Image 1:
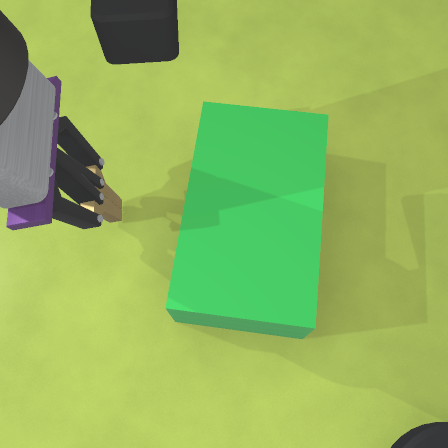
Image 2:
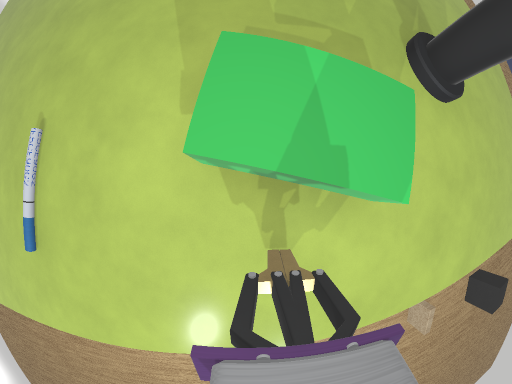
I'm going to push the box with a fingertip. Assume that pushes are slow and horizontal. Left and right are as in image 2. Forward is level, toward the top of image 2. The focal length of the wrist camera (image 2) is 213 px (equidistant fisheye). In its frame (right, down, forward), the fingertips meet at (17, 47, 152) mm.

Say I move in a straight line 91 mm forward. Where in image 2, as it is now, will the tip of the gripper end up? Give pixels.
(279, 130)

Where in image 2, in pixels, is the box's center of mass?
(311, 120)

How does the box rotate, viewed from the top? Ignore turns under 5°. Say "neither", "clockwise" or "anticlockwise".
clockwise
